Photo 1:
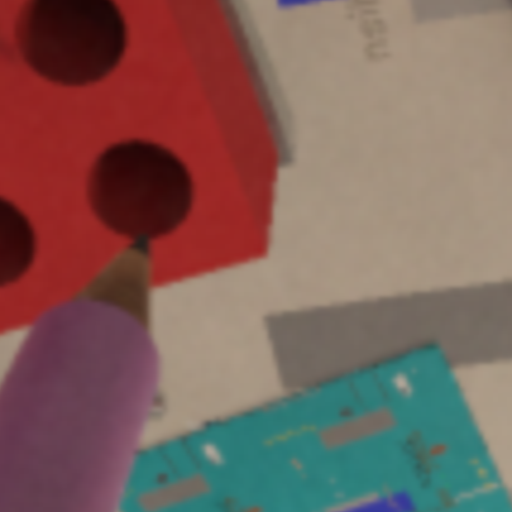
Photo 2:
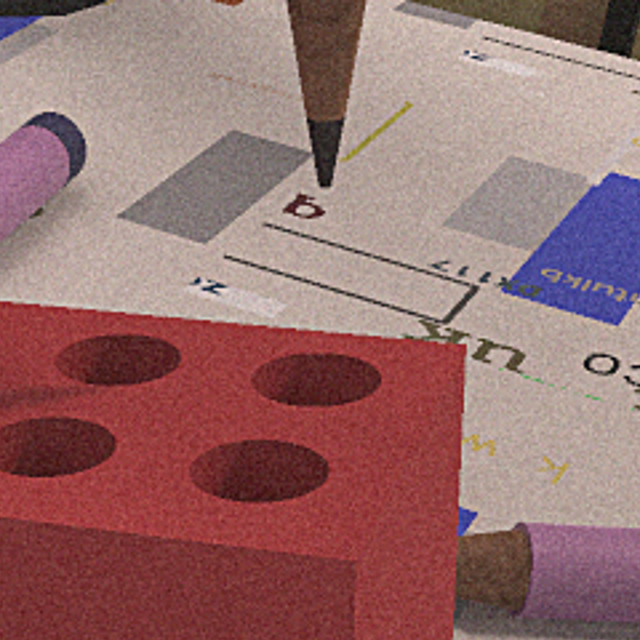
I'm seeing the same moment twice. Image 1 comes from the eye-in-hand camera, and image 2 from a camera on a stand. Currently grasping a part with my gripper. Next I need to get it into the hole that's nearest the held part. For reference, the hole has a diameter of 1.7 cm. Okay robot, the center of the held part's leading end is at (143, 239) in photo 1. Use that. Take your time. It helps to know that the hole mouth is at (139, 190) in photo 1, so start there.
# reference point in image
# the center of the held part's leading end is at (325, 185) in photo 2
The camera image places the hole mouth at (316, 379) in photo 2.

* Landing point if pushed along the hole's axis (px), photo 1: (163, 182)
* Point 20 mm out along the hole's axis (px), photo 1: (121, 236)
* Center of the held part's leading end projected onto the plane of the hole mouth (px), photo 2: (323, 366)

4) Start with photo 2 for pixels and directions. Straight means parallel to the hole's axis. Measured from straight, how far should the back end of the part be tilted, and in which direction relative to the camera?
3°, away from the camera
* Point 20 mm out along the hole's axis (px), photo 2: (317, 232)
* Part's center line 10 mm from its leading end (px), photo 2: (325, 108)
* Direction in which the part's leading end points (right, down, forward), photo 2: [0.05, 0.81, 0.58]

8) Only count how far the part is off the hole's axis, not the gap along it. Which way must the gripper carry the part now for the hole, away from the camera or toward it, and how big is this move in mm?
Toward the camera, 4.0 mm.

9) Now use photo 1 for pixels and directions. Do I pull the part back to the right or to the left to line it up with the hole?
left

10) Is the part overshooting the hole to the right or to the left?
right

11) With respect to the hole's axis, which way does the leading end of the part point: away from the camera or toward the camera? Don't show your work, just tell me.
Toward

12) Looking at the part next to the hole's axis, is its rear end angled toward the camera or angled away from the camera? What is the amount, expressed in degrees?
2° away

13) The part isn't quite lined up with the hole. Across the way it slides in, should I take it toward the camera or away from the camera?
away

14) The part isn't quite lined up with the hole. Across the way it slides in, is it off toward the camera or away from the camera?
toward
